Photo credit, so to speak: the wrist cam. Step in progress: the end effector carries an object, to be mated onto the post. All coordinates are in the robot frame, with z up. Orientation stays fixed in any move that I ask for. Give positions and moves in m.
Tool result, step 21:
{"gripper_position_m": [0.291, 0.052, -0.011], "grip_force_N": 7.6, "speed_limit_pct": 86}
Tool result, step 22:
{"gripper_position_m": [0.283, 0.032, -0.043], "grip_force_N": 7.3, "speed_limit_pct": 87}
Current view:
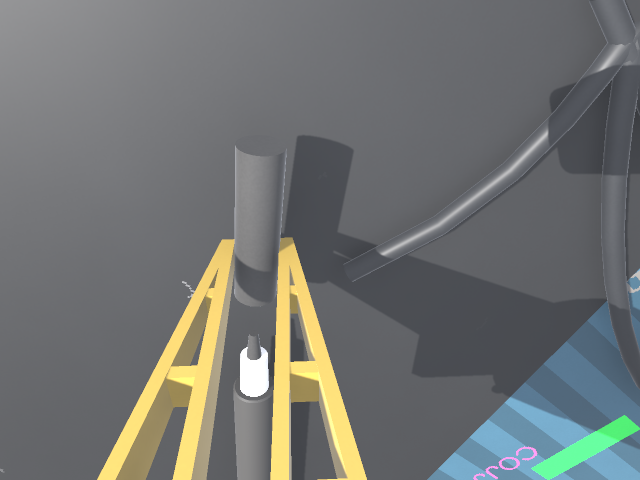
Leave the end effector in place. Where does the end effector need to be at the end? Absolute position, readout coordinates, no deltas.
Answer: [0.283, 0.032, -0.043]
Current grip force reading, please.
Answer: 7.3 N
